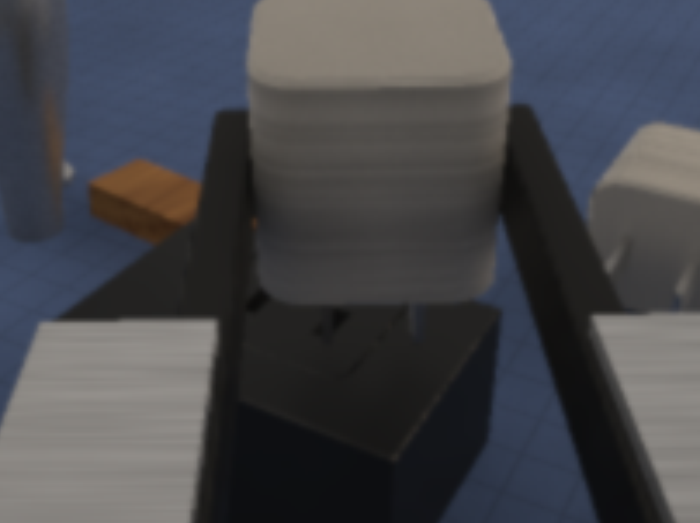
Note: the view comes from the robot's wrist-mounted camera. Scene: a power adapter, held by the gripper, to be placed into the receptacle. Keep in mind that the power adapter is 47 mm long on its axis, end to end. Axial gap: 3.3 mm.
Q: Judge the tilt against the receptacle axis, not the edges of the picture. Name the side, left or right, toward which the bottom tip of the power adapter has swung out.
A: right
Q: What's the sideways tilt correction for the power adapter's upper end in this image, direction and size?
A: Right, 2°
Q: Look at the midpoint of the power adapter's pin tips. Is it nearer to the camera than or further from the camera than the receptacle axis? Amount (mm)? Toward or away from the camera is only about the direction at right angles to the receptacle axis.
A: Nearer, 9.3 mm
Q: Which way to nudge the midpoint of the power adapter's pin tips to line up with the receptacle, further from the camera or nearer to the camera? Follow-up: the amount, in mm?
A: Further, 9.3 mm
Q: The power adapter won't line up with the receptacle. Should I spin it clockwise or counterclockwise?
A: Spin it 30° clockwise.
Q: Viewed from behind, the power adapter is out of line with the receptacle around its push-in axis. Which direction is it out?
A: Counterclockwise
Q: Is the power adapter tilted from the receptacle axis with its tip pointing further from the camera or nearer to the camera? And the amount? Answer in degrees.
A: Further, 5°
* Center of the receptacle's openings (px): [295, 310]
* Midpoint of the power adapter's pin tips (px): [371, 331]
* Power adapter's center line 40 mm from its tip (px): [374, 81]
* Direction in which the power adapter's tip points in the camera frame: [0.03, 0.87, 0.50]
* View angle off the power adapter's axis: 49°
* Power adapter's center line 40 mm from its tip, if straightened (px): [382, 69]
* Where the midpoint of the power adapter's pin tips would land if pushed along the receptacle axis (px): [370, 350]
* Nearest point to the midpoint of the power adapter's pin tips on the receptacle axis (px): [295, 292]
